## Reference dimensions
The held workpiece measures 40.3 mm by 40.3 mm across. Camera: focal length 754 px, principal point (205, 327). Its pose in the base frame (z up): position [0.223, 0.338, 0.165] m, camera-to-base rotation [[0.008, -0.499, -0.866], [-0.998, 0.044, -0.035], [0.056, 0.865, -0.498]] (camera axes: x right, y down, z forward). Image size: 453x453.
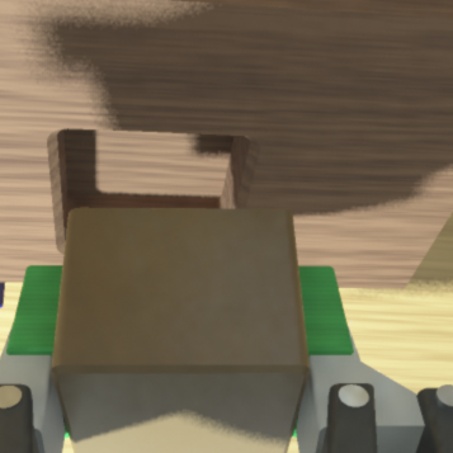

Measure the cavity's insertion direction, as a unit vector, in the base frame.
[0.00, 0.00, -1.00]

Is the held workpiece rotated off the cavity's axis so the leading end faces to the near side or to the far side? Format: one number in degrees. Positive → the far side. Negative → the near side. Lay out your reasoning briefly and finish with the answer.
Leading end at (181, 274)
30 mm back along its center line: (181, 407)
If it were straight, that would be at (187, 412)
The difference has a component of 4.6 px to the near side
At about 2.26 px/mm, that's 4.6 / 2.26 = 2.0 mm
Its rear end leans asin(2.0 / 30) = 4° that way, so its leading end points to the far side
Answer: +4

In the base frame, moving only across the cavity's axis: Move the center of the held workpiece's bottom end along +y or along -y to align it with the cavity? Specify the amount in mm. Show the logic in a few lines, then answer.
Move right ≈ -6.0 mm, along [-0.02, -1.00, 0.00]
Move to the far side ≈ 12.2 mm, along [-1.00, 0.02, 0.00]
y: -6.0 × -1.0 + 12.2 × 0.02 = 6.2 mm
Answer: 6.2 mm +y

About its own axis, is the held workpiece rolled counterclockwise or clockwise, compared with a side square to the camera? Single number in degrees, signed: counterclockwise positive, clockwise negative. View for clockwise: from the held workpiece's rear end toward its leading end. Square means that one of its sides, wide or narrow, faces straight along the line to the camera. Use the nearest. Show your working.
Across its leading end, its midline runs from (85, 273) to (276, 274)
Square to the camera, that would run from (85, 273) to (276, 274)
So it's rolled about 0°
Answer: 0

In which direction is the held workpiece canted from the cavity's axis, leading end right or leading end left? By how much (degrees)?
2° right

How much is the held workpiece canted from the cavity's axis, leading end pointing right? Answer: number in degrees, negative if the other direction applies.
+2

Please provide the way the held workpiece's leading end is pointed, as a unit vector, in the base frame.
[-0.07, -0.04, -1.00]

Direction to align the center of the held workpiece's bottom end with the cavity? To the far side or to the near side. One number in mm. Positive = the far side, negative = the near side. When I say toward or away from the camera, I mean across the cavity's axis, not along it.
+12.2

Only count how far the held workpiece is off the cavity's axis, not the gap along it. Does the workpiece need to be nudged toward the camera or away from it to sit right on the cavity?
Away from it

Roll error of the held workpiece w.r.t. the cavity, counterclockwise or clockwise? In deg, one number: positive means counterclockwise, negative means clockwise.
+5

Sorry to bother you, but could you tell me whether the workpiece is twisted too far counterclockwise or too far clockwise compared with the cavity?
Counterclockwise
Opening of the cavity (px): (150, 202)
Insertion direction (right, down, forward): [-0.06, -0.87, 0.50]
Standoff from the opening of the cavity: 28.6 mm
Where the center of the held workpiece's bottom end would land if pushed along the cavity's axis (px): (176, 165)
